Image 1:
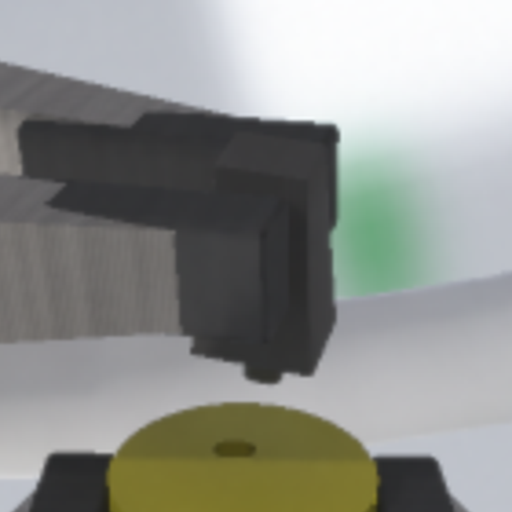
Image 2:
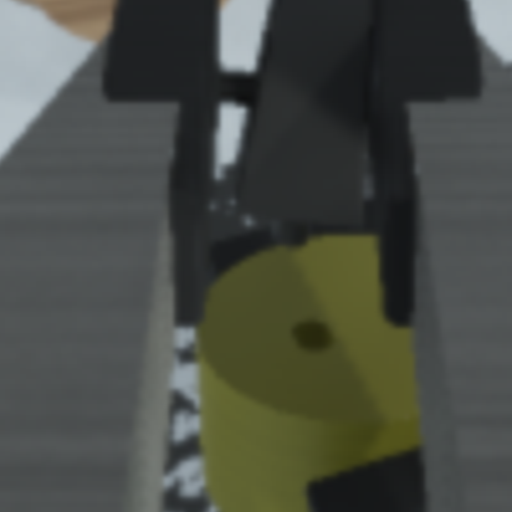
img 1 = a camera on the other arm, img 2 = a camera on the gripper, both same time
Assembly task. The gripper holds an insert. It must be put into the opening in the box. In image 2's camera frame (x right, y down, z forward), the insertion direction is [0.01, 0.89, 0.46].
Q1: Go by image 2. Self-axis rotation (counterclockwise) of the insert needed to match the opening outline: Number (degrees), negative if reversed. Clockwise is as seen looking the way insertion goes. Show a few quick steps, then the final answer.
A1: Across its tip, its midline runs from x=274, y=234 to x=308, y=237
Matched to the opening, that would run from x=274, y=236 to x=307, y=234
So it's rolled about 18° clockwise
=> 18
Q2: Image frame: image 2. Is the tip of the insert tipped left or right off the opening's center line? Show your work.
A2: Tip at x=291, y=235
20 mm back along its center line: x=317, y=28
If it were straight, that would be at x=287, y=31
The difference has a component of 30.0 px right
At about 11.99 px/mm, that's 30.0 / 11.99 = 2.5 mm
Its tail end leans asin(2.5 / 20) = 7° that way, so its tip points left
=> left
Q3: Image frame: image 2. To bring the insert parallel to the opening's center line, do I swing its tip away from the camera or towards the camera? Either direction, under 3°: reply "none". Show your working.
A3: If it were straight, the insert would be seen about 58° from end-on
It's seen about 60° from end-on
Its tail end leans 60 - 58 = 2° away from the camera, so its tip points towards the camera
=> none
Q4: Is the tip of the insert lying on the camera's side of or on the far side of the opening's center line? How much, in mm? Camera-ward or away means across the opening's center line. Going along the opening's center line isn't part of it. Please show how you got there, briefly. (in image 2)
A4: Image 2: tip at x=291, y=235, opening at x=313, y=335
Image 1: tip at x=263, y=375, opening at x=234, y=449
Let g be the gap along the axis, d the offset away from image 2's camera, and s the offset to the right in image 2
s ≈ -1.8 mm
In image 2 it looks 8.8 mm out along the axis: 0.81 g + 0.58 d = 8.8
In image 1 it looks 3.1 mm across the axis (right is positive): 0.96 d - 0.28 s = 3.1
Solving: g = 8.9 mm, d = 2.7 mm
=> far side, 2.7 mm
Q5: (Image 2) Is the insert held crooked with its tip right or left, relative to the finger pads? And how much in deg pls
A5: left, 6°
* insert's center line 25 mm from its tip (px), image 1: x=270, y=159
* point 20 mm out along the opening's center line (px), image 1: x=235, y=284
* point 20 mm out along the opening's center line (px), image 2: x=310, y=140
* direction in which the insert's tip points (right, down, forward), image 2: [-0.11, 0.90, 0.42]
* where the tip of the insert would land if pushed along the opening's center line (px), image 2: x=292, y=318
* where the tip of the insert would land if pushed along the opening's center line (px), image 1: x=261, y=444
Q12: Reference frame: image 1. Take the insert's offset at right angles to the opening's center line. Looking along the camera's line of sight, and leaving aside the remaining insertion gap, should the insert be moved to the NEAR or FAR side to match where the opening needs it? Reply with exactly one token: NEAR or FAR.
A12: NEAR
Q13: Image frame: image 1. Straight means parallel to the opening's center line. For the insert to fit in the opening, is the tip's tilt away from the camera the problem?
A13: Yes
